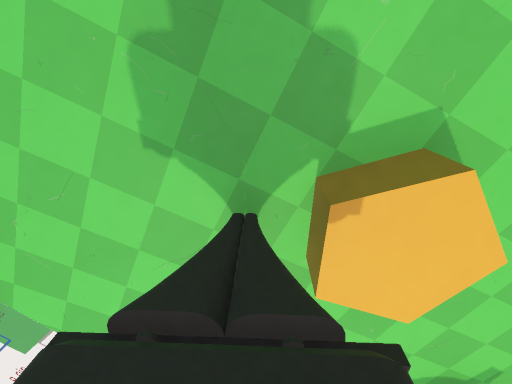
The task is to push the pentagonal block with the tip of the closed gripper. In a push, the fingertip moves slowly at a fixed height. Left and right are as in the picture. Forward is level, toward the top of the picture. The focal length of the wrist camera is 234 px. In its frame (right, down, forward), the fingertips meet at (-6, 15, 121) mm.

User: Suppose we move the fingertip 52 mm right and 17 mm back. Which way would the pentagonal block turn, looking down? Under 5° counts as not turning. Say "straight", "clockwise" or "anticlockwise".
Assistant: anticlockwise
